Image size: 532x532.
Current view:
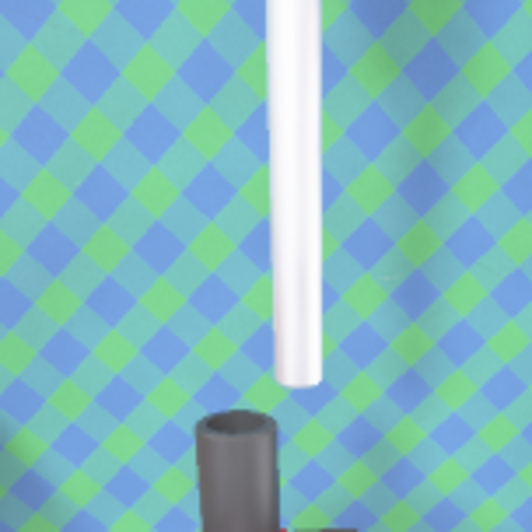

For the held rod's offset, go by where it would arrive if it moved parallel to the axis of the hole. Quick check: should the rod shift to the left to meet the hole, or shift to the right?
It should shift to the left.
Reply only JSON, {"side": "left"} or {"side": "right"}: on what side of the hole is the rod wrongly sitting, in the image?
{"side": "right"}
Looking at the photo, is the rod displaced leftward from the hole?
No
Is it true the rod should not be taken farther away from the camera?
Yes
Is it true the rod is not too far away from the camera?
No
